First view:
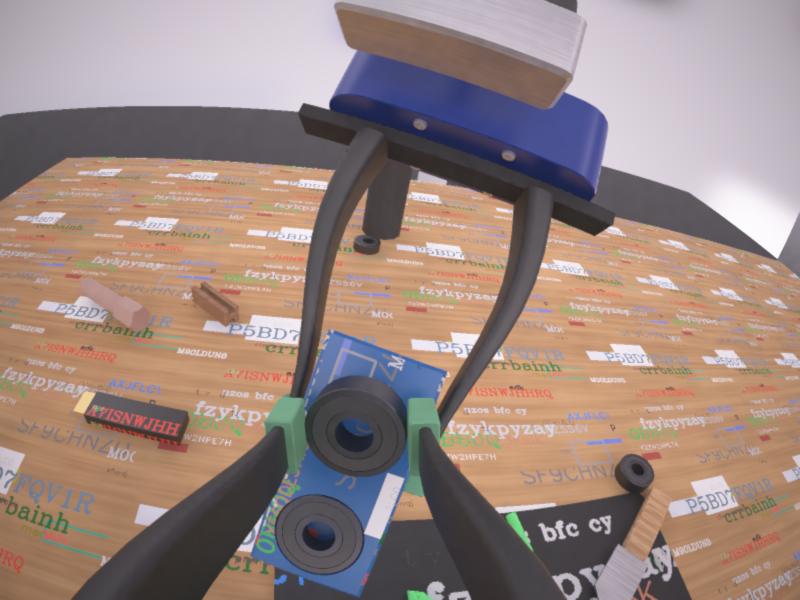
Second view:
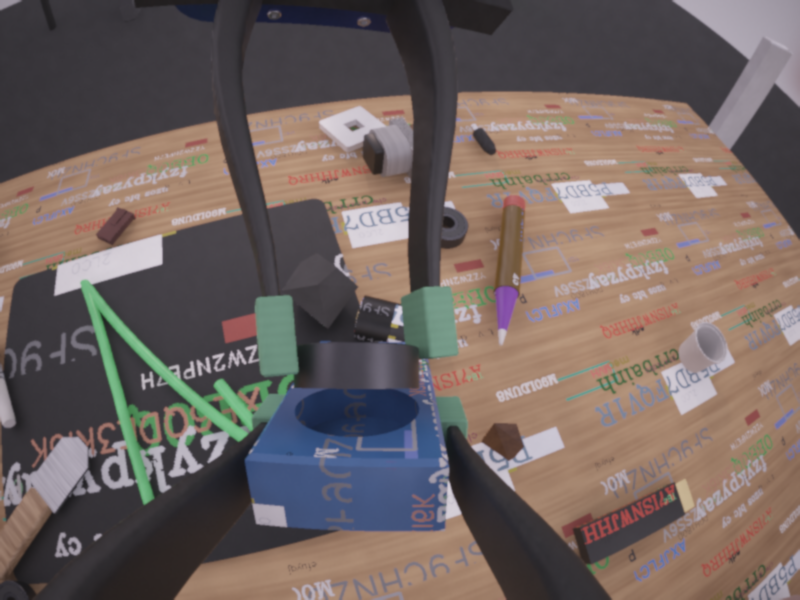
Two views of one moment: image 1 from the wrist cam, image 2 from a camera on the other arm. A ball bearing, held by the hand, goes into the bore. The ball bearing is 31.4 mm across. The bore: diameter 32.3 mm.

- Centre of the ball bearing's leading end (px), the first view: [360, 420]
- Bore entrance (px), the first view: [360, 423]
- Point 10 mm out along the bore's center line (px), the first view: [357, 428]
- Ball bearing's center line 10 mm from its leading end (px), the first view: [354, 435]
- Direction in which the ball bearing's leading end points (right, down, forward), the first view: [0.10, -0.22, 0.97]
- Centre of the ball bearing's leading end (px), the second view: [356, 388]
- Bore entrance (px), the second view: [356, 407]
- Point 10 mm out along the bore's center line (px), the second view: [355, 371]
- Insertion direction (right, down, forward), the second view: [0.00, 0.98, 0.18]
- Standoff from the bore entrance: 6.2 mm
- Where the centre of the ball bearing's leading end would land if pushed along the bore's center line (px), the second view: [357, 411]
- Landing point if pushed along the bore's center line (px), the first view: [361, 417]
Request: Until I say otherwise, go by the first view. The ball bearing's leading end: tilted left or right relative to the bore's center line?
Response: Right
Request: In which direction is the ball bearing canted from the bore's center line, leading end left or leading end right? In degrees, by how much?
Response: Right, 7°
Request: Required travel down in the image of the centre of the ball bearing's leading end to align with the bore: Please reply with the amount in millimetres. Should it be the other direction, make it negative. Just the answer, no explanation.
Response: 2.1
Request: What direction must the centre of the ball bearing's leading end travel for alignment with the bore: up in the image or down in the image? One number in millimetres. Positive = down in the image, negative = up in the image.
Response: 2.1
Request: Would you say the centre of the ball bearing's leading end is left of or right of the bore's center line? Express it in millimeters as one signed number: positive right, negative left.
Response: 0.4
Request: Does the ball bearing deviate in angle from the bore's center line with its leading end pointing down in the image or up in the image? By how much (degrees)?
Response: Up, 21°
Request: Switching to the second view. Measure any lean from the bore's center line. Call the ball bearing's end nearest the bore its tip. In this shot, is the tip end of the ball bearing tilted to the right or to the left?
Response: It's tilted to the left.
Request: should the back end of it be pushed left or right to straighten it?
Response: left
